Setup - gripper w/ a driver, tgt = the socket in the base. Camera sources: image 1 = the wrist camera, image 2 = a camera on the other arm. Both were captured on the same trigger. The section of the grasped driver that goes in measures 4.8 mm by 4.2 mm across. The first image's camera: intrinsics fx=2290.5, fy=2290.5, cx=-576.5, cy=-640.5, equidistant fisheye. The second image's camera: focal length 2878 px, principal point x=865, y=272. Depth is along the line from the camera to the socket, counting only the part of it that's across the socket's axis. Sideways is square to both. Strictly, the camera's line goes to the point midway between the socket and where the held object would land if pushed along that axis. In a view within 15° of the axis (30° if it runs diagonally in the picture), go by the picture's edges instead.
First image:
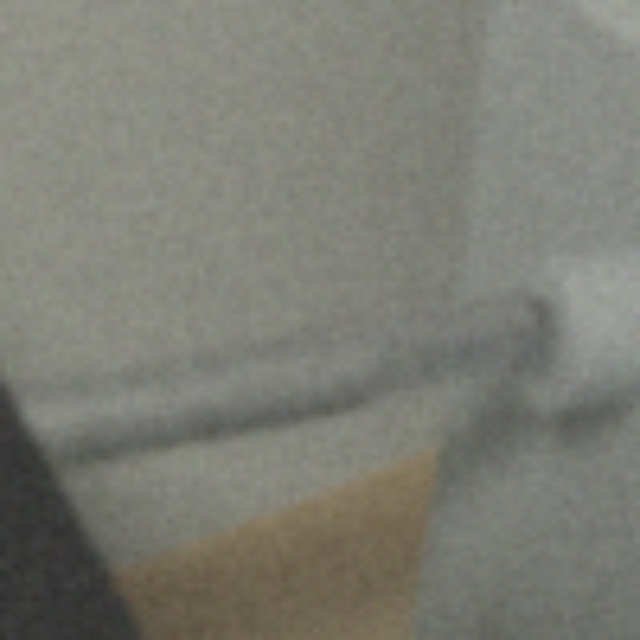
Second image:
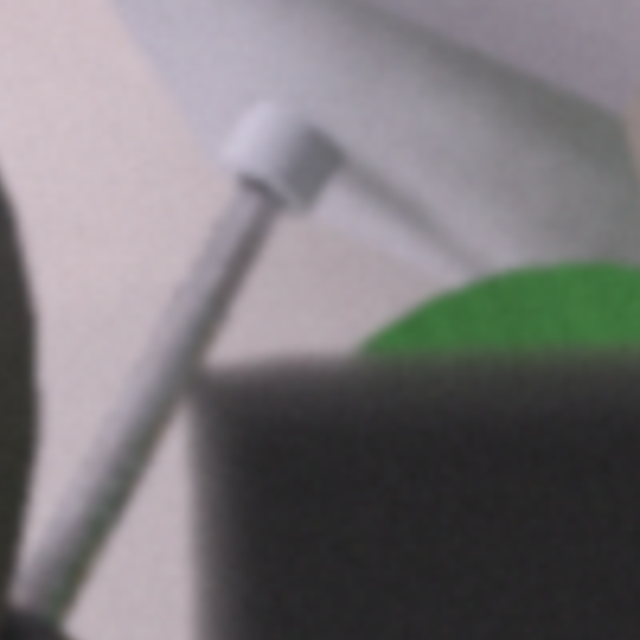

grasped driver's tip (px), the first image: x=528, y=324
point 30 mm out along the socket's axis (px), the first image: x=18, y=415
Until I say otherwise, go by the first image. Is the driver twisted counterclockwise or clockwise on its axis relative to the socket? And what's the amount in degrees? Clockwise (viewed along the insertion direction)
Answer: Can't tell exactly from this view: somewhere between 13° clockwise and 17° counterclockwise. I'd look again from closer, or from another side.
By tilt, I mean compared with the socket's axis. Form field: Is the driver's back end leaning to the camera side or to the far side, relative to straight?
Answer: The back end leans 3° to the far side.
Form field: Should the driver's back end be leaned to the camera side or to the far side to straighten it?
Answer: The back end should be leaned 3° to the camera side.
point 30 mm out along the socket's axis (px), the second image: x=65, y=500
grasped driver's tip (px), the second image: x=260, y=196
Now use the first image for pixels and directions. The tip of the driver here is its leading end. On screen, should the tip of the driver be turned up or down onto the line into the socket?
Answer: down
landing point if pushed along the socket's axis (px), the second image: x=262, y=193
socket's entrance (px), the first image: x=540, y=338
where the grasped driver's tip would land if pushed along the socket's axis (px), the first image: x=533, y=323
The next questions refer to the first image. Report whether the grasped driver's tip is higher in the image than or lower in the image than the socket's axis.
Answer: higher
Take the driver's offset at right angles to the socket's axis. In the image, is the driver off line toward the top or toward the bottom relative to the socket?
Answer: Toward the top
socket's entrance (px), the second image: x=262, y=189
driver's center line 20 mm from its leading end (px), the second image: x=147, y=407
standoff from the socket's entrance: 0.3 mm
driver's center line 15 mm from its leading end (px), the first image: x=277, y=382
